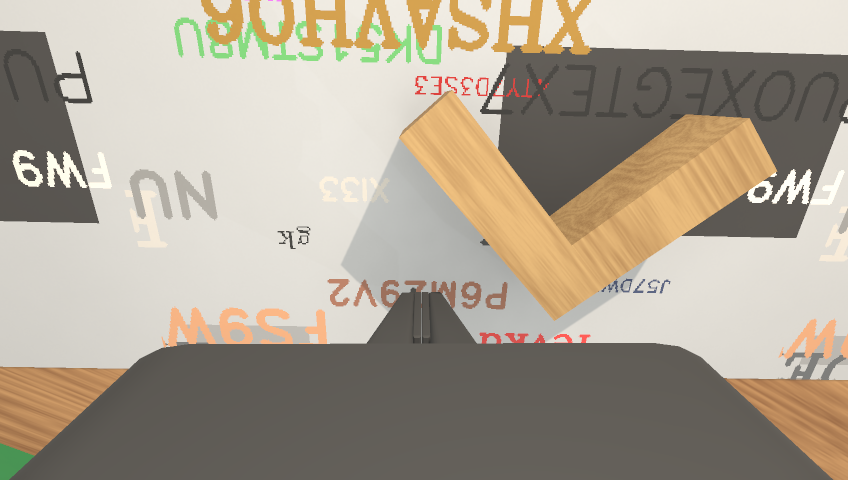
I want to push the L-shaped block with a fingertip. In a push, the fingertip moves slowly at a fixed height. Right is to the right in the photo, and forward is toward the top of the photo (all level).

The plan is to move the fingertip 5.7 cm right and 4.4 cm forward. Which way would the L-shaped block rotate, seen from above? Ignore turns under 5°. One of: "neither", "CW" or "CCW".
CCW

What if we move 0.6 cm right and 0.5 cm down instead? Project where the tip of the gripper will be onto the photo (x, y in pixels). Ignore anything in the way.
(436, 301)

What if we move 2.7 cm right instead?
(496, 308)
